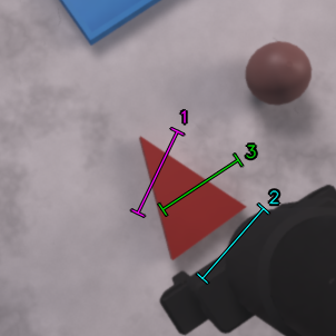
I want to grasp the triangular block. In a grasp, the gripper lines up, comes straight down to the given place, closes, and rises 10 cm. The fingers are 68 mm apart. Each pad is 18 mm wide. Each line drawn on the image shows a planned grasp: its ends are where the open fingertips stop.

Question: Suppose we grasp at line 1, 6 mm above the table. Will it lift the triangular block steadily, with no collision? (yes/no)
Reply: yes
